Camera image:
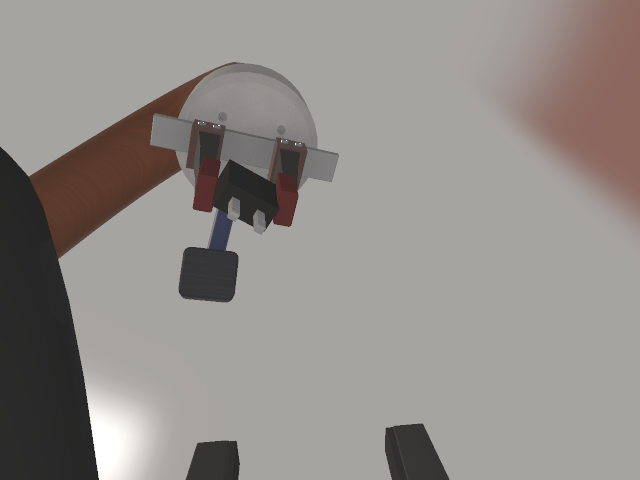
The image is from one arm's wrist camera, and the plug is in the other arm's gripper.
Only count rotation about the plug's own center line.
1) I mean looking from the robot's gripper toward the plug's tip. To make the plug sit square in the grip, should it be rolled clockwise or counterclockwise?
clockwise
